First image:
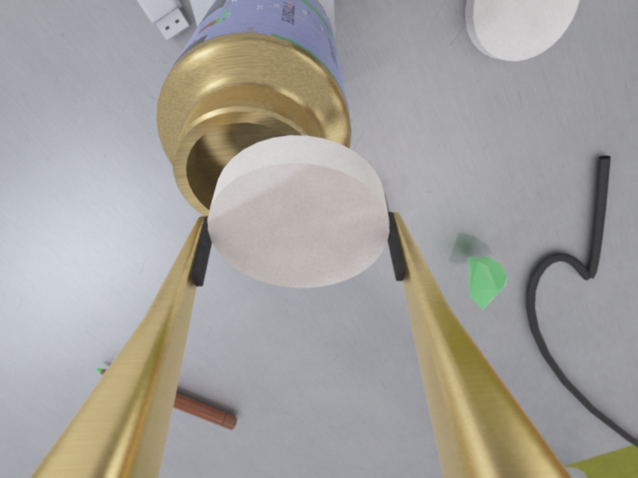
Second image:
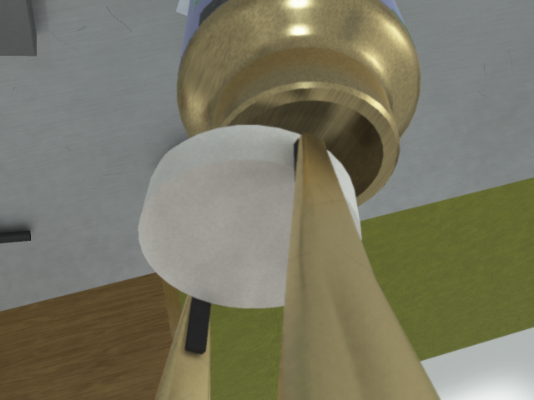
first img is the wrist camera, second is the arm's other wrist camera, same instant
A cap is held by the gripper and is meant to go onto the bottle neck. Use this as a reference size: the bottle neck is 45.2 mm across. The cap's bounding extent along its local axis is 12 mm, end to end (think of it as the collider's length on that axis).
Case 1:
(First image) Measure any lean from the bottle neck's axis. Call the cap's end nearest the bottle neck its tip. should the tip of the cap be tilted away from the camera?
yes
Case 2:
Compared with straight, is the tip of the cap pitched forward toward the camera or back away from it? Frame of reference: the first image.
The tip is pitched forward toward the camera.
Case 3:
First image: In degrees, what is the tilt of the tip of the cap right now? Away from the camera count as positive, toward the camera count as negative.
-3.9°
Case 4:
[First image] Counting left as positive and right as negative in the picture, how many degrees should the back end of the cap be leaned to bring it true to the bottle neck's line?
-1.6°
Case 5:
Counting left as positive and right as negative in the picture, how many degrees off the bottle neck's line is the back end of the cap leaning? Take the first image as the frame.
1.6°
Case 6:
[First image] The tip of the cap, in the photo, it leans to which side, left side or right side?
right
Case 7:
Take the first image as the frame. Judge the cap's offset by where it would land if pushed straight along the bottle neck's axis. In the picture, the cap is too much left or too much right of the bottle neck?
Too much right
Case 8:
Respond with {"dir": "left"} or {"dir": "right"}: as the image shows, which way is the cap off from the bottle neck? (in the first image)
{"dir": "right"}
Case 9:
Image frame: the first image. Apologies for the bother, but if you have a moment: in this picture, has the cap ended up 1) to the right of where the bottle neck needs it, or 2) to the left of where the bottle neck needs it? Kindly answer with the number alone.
1
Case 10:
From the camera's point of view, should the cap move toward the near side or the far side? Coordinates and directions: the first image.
Toward the near side.
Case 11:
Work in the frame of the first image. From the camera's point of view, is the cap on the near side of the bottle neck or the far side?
The far side.
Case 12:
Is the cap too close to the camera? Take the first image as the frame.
No.
